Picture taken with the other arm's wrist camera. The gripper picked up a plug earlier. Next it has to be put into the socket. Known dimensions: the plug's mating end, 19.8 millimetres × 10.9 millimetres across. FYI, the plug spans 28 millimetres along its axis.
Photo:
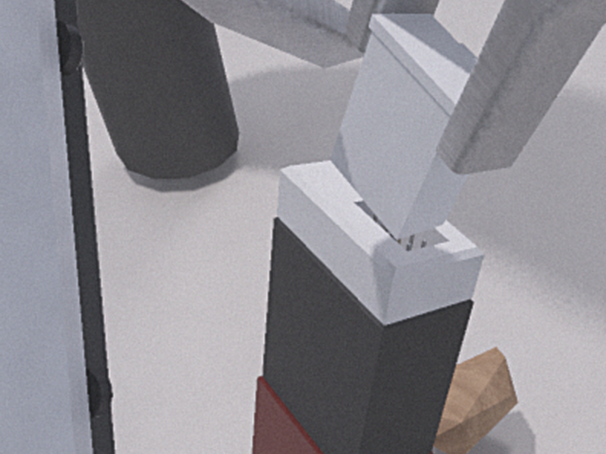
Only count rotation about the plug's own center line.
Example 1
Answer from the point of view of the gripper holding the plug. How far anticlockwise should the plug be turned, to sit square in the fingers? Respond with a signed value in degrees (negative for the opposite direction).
-6

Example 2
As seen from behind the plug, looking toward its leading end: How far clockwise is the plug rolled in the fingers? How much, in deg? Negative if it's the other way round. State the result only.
-6
